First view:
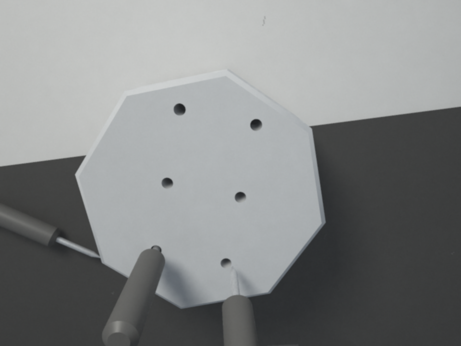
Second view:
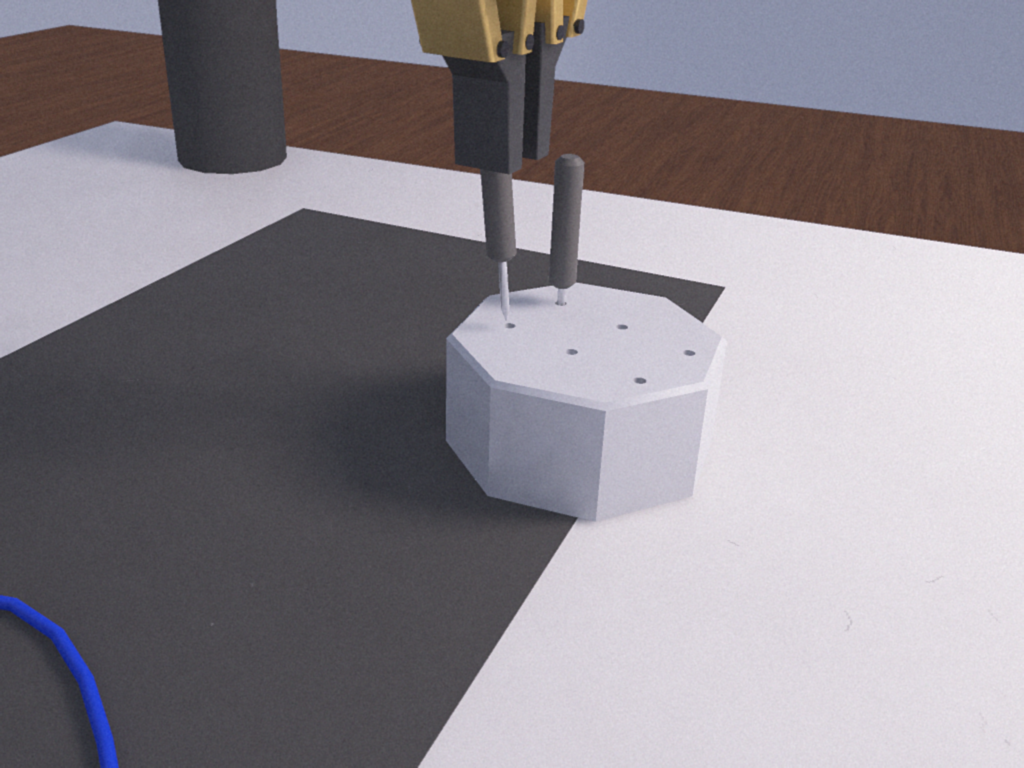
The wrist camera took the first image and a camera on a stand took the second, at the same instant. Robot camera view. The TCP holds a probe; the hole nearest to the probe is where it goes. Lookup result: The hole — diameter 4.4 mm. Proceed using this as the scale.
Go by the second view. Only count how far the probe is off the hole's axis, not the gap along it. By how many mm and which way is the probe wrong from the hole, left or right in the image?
1.2 mm left

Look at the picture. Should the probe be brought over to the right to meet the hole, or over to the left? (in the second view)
right

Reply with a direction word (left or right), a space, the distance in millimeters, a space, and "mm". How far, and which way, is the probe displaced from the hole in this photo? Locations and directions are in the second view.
left 1.2 mm

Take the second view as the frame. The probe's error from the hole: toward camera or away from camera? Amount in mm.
Toward camera, 2.3 mm.

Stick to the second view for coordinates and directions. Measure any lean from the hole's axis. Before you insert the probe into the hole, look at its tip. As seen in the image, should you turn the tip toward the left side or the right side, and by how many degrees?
The left side, 5 degrees
